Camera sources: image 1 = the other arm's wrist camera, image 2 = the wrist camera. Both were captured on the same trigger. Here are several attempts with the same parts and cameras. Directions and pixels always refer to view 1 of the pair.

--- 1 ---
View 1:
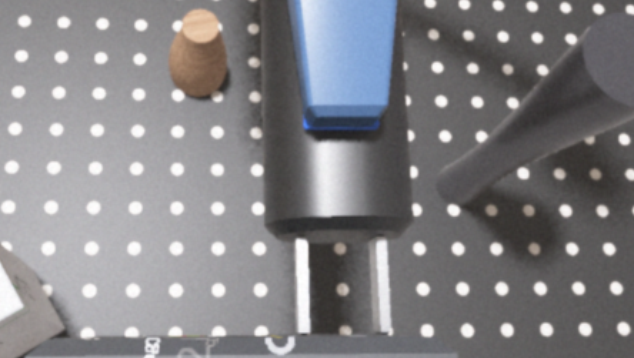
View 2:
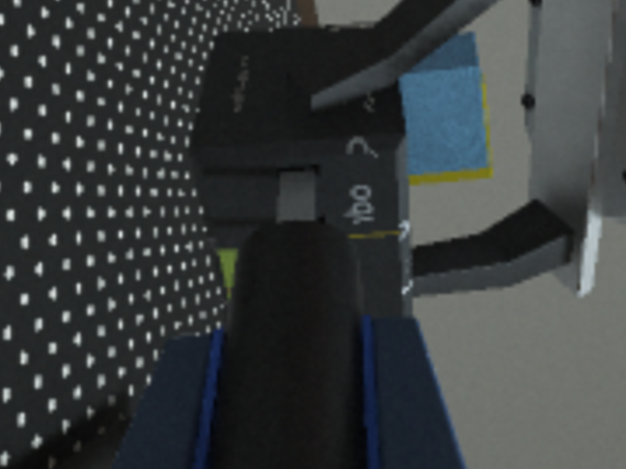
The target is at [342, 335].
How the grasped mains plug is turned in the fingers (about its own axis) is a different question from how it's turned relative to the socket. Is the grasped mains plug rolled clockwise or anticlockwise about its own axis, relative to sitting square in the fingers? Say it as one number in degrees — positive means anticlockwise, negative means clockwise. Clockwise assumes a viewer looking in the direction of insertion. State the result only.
0

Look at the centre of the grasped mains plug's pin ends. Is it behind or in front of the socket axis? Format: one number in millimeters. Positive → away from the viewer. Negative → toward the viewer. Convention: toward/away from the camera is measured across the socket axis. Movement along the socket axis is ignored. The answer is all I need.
0.0

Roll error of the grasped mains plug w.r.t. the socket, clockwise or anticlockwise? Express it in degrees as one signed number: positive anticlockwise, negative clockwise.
0
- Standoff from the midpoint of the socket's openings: 0.1 mm

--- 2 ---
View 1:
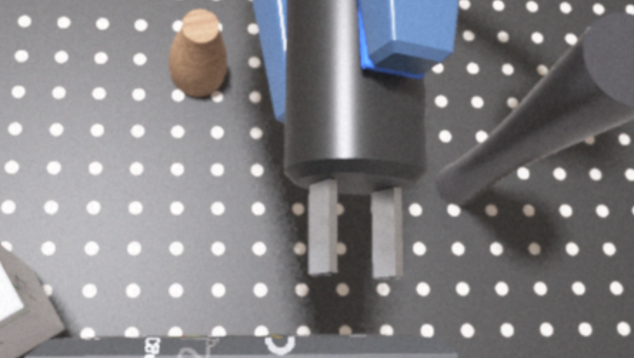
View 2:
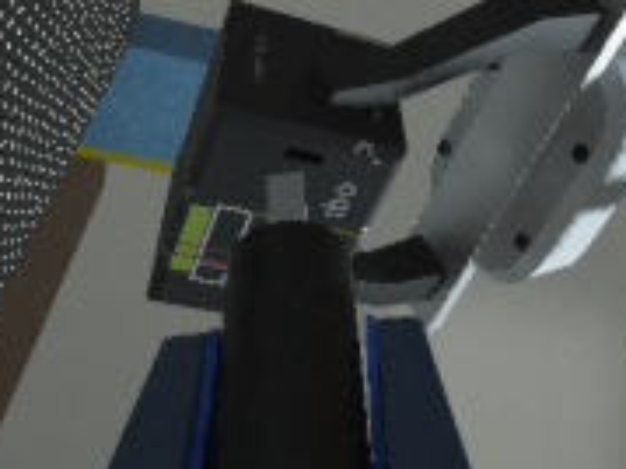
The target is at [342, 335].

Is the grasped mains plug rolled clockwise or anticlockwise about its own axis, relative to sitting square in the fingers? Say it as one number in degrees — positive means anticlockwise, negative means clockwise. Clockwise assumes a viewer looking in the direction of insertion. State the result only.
0

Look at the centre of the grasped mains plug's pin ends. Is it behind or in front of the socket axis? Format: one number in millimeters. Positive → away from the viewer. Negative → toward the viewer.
2.1

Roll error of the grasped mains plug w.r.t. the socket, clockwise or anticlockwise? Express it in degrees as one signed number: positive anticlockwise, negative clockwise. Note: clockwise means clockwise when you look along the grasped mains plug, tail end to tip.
24
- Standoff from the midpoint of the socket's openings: 9.3 mm

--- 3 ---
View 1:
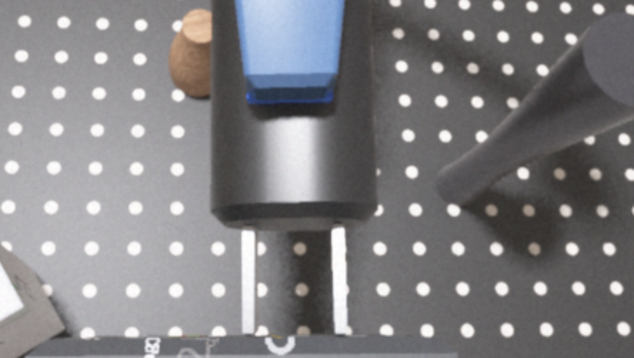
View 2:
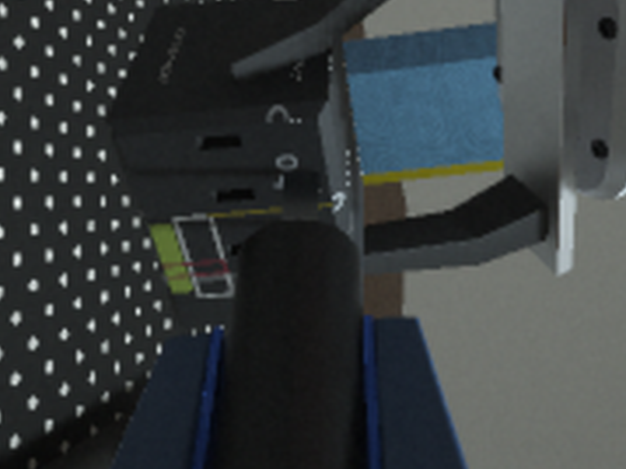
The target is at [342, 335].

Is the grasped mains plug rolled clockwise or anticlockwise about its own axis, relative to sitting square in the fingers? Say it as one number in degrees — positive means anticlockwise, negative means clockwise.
-5

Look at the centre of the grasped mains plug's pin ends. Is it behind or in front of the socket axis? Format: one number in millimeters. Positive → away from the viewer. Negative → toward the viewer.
-13.3

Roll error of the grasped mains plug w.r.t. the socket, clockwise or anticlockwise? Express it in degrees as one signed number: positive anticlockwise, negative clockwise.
-8
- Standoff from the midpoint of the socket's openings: 0.3 mm

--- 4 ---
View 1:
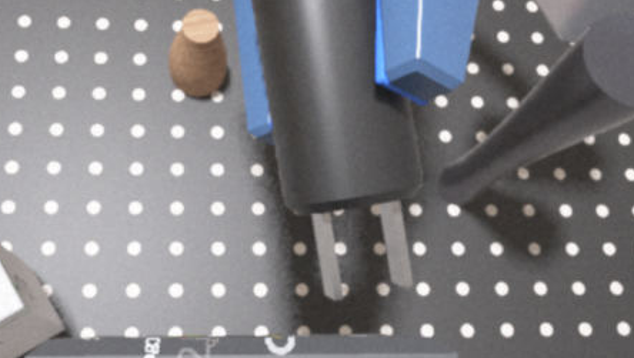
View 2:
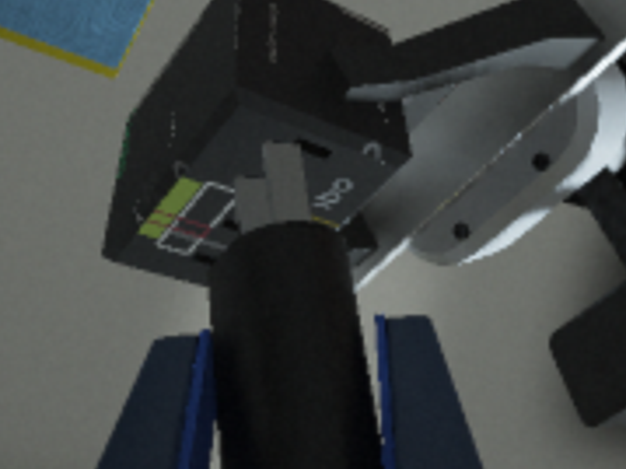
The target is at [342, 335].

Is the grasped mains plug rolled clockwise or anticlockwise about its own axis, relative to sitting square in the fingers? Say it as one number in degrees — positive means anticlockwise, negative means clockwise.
-32

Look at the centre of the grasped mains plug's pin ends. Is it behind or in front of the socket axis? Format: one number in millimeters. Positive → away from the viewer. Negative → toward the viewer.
11.0

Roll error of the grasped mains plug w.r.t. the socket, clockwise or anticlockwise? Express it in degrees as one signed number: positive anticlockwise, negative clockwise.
7
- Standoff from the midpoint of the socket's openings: 7.3 mm
